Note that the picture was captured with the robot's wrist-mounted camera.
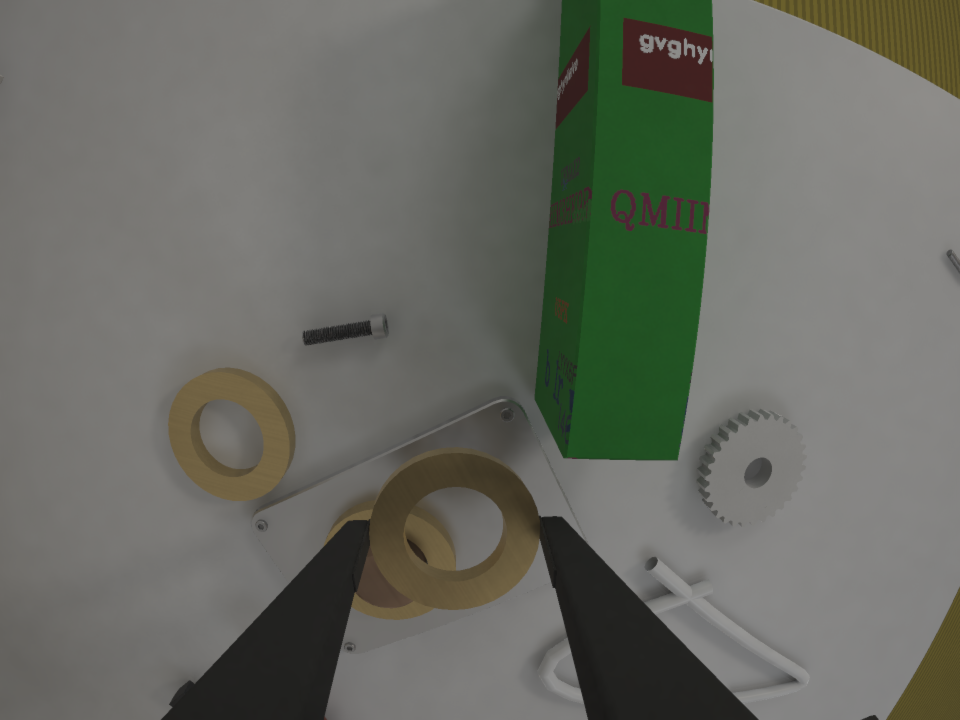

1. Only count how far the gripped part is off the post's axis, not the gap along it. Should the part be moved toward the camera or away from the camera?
away from the camera
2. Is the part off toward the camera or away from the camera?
toward the camera
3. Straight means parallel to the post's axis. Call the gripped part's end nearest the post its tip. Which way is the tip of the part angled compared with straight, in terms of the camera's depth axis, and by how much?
Away from the camera, 8.8°
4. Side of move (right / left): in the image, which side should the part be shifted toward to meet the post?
Left
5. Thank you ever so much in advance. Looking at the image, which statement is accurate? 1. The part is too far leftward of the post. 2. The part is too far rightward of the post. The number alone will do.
2
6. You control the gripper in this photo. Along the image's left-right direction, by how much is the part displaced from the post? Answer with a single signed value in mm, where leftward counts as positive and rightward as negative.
-18.5 mm
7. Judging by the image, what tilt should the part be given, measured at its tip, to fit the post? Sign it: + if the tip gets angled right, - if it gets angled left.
2.7°
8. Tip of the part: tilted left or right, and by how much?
Left by 2.7°
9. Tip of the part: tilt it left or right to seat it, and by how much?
Right by 2.7°
